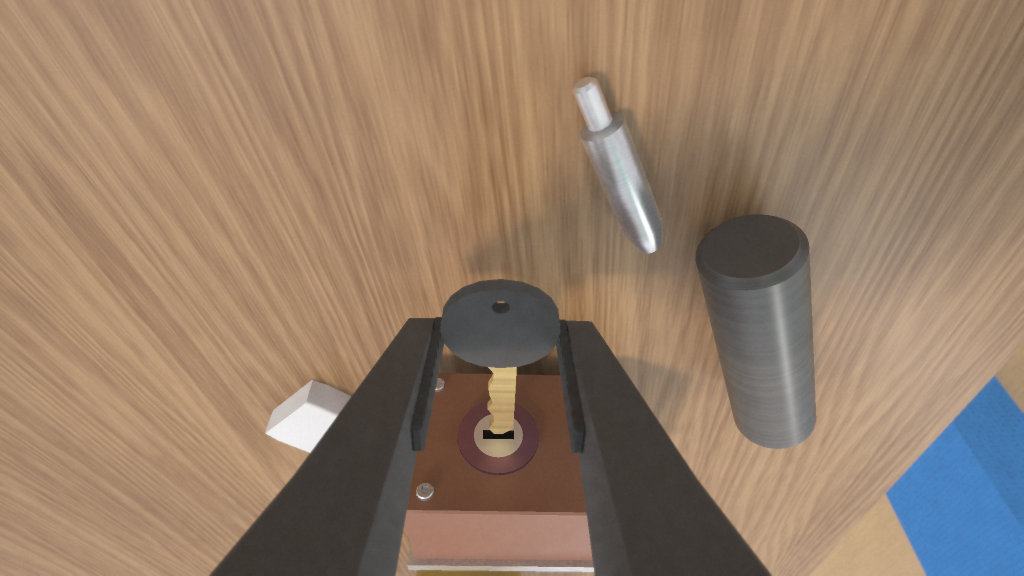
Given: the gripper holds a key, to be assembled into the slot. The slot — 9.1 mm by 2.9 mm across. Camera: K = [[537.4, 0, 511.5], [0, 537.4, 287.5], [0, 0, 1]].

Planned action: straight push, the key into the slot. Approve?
Yes. It's lined up and straight, so push it straight in.
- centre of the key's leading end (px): (498, 430)
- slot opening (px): (498, 434)
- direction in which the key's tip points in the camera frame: [-0.03, 0.71, 0.71]
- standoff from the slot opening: 2 mm
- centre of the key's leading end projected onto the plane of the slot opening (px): (498, 434)
